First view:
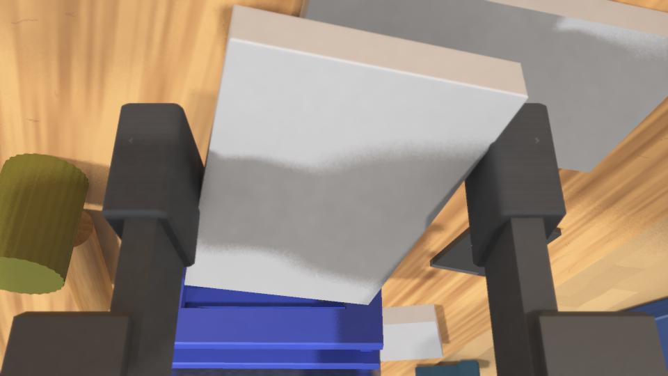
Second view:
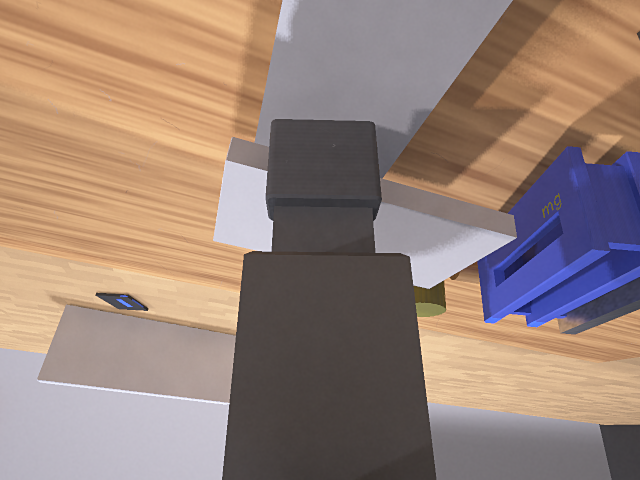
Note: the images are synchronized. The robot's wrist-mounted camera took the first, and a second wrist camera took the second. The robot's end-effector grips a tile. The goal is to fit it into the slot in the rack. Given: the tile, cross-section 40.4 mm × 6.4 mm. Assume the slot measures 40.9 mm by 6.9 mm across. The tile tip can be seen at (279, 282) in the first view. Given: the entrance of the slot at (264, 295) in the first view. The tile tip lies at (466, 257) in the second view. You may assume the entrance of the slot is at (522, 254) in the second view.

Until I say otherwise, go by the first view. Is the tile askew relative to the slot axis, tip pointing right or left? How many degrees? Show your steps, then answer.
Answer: Tip at (279, 282)
50 mm back along its center line: (341, 148)
If it were straight, that would be at (256, 147)
The difference has a component of 83.1 px right
At about 6.4 px/mm, that's 83.1 / 6.4 = 13.0 mm
Its tail end leans asin(13.0 / 50) = 15° that way, so its tip points left
So: left, 15°
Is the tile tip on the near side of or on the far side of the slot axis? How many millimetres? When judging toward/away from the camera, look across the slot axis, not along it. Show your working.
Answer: The first view: tip at (279, 282), slot at (264, 295)
The second view: tip at (466, 257), slot at (522, 254)
Let g be the gap along the axis, d the offset away from the first view's camera, and s the offset to the right in the first view
s ≈ 4.1 mm
In the first view it looks 2.0 mm out along the axis: 0.4 g + 0.91 d - 0.03 s = 2.0
In the second view it looks 14.6 mm out along the axis: 0.89 g + 0.3 d - 0.34 s = 14.6
Solving: g = 20.2 mm, d = -6.5 mm
So: near side, 6.5 mm
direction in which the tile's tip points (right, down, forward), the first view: [-0.26, 0.54, 0.80]
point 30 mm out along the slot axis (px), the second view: (426, 246)
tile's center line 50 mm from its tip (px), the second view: (302, 216)
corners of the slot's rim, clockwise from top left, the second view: (493, 269), (558, 211), (563, 233), (495, 287)
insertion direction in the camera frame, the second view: [1.00, 0.09, -0.01]
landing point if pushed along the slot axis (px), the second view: (535, 263)
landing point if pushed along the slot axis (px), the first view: (285, 316)
